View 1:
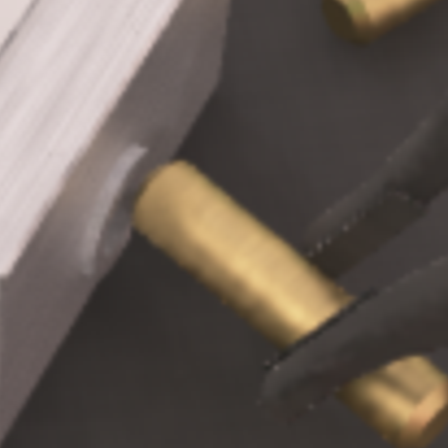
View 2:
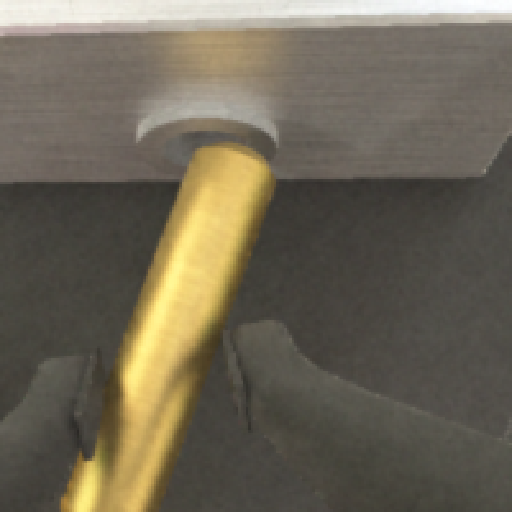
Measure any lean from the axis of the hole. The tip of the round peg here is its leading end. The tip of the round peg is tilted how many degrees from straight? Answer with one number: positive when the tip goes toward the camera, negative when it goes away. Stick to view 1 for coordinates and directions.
-11°
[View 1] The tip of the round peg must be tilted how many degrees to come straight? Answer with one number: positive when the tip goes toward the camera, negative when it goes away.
+11°
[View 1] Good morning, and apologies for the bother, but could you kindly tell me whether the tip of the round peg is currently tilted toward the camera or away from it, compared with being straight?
Away
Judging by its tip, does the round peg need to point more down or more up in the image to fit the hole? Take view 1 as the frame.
down
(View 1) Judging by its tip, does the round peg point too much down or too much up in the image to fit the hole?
up
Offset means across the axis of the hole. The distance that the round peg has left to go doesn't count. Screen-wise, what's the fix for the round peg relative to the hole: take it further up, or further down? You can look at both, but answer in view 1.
Take it further down on the screen.
